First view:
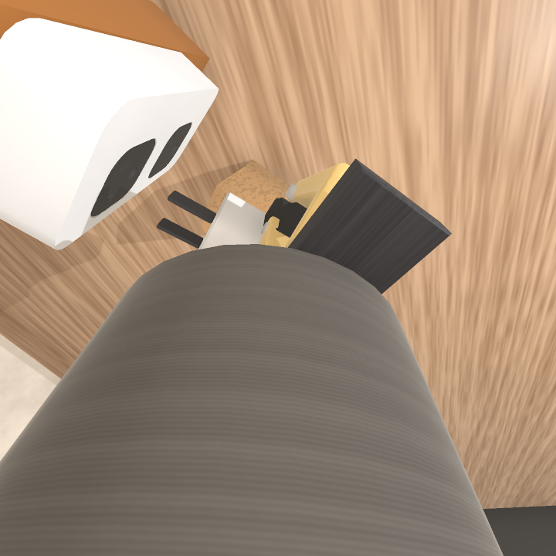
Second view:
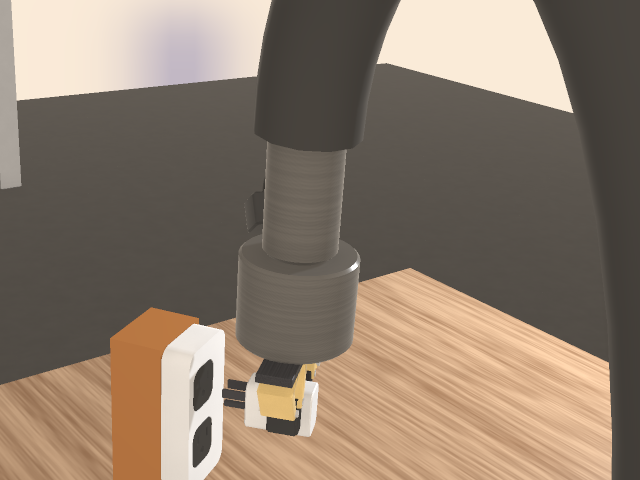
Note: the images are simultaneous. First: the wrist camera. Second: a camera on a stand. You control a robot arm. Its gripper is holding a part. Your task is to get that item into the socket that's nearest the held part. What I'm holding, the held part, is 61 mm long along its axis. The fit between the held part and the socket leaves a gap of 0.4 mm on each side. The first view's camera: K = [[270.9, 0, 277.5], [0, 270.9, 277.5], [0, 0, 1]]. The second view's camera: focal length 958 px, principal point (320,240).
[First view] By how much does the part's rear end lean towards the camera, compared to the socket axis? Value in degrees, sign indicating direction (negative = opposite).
4

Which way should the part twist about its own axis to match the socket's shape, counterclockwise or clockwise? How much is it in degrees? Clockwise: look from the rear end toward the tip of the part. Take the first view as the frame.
clockwise, 1°

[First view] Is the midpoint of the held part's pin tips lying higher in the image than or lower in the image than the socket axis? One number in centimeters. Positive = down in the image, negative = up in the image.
-0.17

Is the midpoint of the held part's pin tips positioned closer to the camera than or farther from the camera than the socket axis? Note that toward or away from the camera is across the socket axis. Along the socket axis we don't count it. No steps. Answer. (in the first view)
farther

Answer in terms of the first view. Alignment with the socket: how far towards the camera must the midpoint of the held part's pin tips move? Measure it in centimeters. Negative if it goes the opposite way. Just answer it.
0.28

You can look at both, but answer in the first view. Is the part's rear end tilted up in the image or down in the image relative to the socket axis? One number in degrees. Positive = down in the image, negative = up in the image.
-8
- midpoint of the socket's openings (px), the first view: (125,177)
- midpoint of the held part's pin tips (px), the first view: (169,203)
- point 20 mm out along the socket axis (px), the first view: (176,213)
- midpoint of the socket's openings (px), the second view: (203,385)
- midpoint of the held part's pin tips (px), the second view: (224,394)
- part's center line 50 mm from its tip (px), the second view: (297,407)
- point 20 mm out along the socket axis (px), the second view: (230,391)
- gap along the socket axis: 1.59 cm
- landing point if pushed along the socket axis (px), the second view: (203,389)
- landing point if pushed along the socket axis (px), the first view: (130,174)
